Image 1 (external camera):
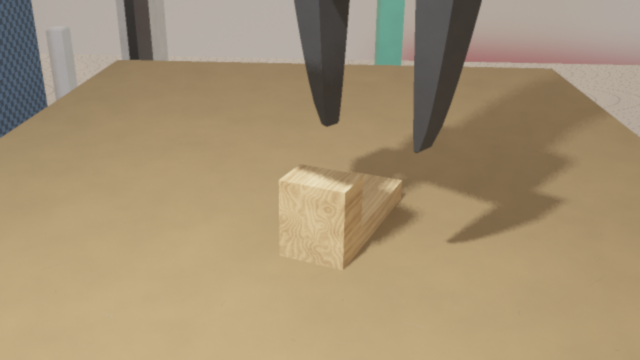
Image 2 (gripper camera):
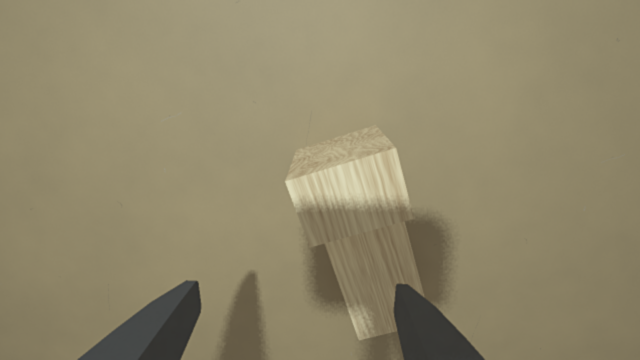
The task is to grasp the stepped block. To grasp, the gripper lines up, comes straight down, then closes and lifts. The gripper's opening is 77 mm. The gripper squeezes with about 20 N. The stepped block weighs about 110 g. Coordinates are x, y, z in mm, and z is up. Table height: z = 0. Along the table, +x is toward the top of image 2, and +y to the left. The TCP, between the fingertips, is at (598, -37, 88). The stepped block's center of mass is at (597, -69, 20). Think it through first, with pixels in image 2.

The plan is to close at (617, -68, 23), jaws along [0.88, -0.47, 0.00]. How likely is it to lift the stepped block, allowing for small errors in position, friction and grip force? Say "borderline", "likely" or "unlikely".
Open fingertips: (326, 245) and (395, 132)
Their height above the table: 23 mm
Way in: clear.
The fingers overlap it by 37 mm from their tips.
Width at the pads: 55 mm
Once gripped, the pads press on it about 10° from head-on.
Weight: about 110 g
Center of mass: (360, 222), 29 mm horizontally from the middle of where it's gripped
The pads can hold that.
Answer: likely
